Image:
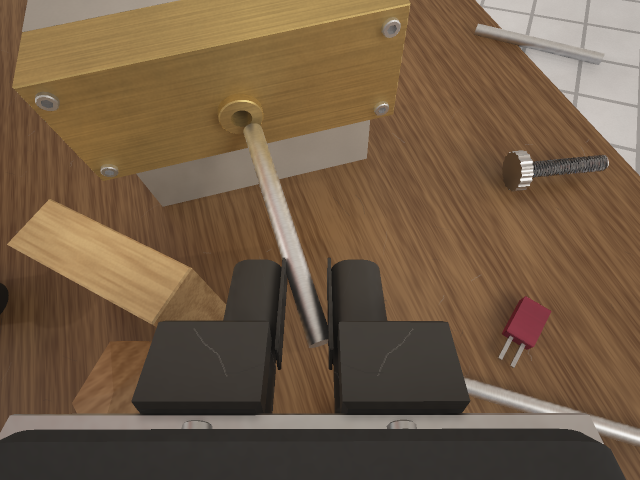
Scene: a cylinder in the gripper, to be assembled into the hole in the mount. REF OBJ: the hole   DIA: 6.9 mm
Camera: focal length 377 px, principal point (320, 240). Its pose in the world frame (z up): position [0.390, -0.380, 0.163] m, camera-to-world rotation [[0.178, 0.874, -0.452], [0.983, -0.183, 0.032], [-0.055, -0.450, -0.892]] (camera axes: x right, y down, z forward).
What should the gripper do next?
Swing the cylinder's back end 4 degrees left, pivoting on its tip. Shift the cylinder 2.8 mm left and 4.6 mm to the near side. Then guide it straight in.
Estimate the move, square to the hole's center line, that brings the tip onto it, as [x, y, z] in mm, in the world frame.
[0.2, -2.4, 4.8]
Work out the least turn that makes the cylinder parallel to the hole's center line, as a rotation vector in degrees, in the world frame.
[0, -2, -4]
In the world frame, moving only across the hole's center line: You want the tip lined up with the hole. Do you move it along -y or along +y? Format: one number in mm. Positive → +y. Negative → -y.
-2.4
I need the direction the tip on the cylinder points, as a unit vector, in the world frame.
[-0.99, -0.13, 0.03]
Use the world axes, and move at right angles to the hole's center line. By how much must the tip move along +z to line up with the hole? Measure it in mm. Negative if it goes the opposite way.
4.8
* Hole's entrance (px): (241, 118)
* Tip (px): (252, 130)
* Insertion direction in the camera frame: [-0.24, -0.86, 0.45]
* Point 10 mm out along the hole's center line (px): (246, 141)
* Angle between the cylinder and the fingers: 25 degrees
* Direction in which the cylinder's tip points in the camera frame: [-0.31, -0.85, 0.42]
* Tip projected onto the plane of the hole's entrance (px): (252, 127)
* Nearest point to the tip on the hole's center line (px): (242, 121)
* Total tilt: 4 degrees
